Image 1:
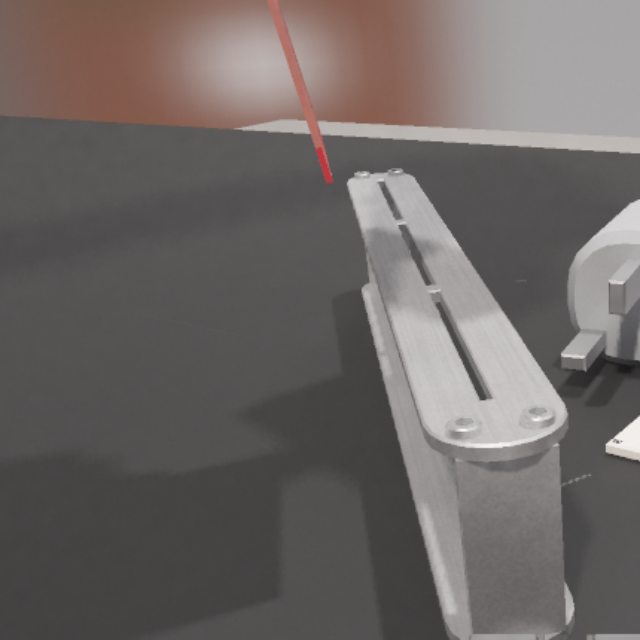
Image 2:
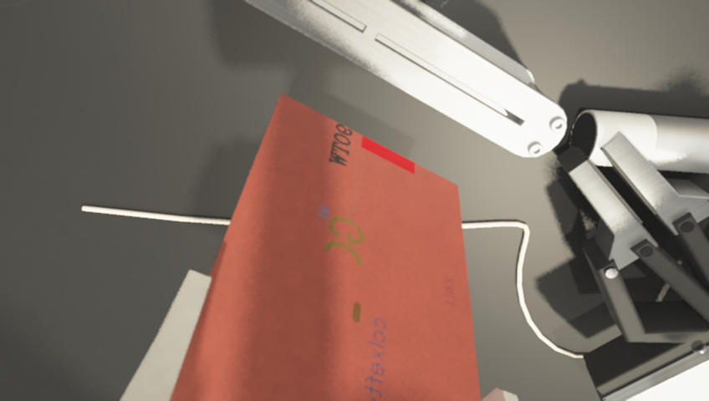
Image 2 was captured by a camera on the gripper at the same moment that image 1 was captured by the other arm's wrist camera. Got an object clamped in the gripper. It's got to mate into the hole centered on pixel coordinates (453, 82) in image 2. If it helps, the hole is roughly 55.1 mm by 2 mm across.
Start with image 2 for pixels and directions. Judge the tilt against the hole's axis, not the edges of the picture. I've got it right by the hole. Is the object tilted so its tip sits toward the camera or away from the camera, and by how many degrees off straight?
Tip toward the camera, 6.6°

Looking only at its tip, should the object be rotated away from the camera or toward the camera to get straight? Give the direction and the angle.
Away from the camera, 6.6°

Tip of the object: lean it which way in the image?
Left

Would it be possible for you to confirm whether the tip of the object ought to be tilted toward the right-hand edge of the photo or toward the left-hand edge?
It ought to be tilted toward the left-hand edge.

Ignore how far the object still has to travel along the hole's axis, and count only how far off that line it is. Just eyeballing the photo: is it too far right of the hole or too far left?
It's too far left.

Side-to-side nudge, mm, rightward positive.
25.8 mm
